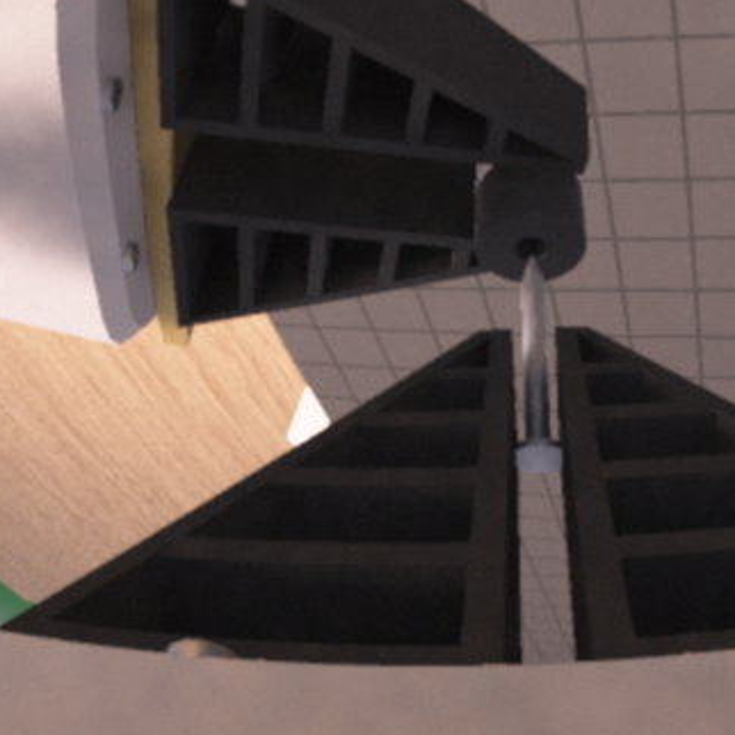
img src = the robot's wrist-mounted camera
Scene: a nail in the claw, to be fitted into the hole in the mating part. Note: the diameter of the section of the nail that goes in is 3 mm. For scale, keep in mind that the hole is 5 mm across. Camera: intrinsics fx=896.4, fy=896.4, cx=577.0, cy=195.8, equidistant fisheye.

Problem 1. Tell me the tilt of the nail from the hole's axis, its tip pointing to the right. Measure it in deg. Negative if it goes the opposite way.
0

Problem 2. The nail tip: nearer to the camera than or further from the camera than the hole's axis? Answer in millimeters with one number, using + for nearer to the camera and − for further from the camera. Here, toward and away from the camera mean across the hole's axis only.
8.1

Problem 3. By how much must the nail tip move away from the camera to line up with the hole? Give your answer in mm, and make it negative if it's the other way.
8.1

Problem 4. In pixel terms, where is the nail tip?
[532, 257]

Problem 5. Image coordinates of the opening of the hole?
[531, 249]

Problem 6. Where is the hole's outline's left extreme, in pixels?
[514, 249]

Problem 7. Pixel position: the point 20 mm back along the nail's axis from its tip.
[536, 380]

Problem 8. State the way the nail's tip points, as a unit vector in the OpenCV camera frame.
[-0.06, -0.70, 0.71]

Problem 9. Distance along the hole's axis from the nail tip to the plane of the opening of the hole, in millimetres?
8.5 mm

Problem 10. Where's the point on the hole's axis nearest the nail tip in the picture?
[532, 294]

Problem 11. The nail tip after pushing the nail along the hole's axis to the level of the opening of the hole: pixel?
[530, 212]
